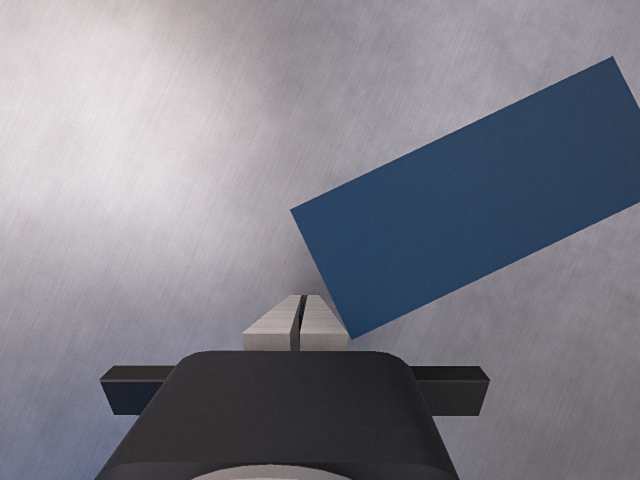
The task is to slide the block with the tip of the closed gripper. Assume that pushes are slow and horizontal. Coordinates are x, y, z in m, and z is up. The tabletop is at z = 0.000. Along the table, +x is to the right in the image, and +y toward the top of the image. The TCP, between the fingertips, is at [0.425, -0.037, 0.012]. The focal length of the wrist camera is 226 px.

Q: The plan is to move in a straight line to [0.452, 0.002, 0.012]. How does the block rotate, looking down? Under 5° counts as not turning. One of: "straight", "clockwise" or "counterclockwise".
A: clockwise

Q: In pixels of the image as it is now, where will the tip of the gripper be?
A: [358, 230]

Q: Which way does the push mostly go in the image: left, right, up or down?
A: up

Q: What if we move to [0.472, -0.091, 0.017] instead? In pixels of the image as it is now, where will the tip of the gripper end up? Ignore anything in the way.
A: [399, 419]
